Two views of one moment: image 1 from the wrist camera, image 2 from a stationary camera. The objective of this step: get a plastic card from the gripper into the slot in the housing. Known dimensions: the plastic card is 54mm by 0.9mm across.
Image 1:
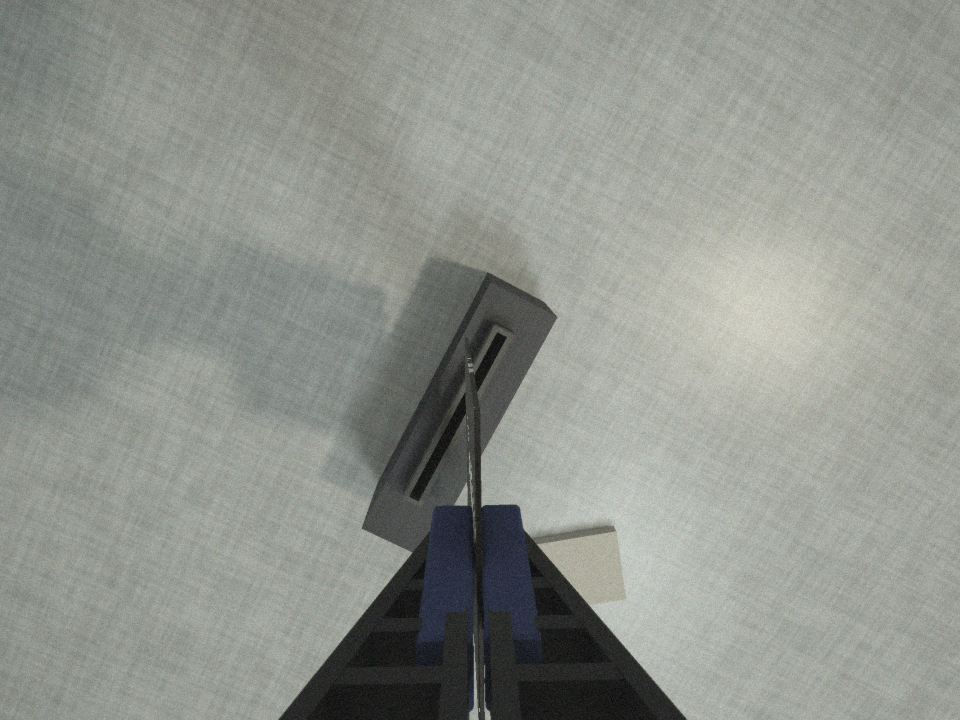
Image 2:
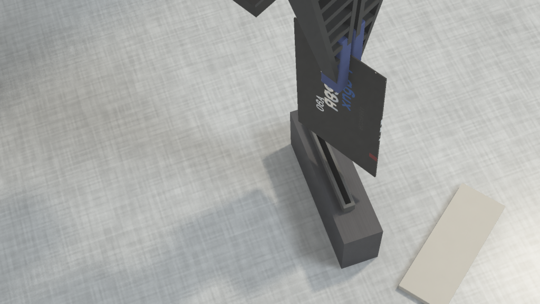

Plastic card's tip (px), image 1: x=467, y=434
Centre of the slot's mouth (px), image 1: x=456, y=418
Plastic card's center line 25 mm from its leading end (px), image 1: x=470, y=461
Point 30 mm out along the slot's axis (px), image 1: x=454, y=454
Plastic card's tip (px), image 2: x=336, y=148
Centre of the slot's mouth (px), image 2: x=329, y=159
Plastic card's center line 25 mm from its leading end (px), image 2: x=336, y=122
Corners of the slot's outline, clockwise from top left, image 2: x=309, y=118, x=314, y=117, x=351, y=202, x=345, y=204
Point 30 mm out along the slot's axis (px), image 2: x=331, y=132
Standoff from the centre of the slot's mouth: 0.010 m
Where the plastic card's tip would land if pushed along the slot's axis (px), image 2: x=335, y=157
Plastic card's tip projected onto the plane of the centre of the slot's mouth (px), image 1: x=468, y=423
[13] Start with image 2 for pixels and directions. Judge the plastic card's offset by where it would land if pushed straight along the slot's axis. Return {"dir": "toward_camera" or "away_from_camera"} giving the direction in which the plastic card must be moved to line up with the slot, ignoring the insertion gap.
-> {"dir": "toward_camera"}
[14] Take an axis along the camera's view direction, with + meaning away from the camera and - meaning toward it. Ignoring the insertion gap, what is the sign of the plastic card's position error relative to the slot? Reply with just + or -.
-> +
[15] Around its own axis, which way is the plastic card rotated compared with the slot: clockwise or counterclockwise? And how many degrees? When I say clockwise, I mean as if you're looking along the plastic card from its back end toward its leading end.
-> 28° counterclockwise
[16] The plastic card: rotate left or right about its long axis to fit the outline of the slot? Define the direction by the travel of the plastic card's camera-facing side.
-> Left
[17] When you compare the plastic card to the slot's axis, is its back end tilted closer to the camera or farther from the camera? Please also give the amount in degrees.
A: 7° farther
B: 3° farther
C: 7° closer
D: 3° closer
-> B
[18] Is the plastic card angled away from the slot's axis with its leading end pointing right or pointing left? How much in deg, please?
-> 1° right
